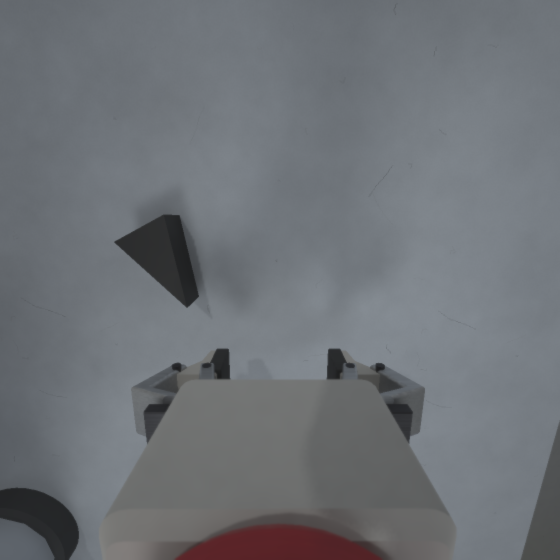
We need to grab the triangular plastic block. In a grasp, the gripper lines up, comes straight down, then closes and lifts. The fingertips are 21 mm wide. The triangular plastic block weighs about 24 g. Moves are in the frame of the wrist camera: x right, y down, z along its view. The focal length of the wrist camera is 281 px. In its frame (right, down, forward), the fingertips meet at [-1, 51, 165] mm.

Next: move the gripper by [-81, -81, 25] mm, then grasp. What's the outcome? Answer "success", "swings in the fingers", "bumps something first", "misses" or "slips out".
success
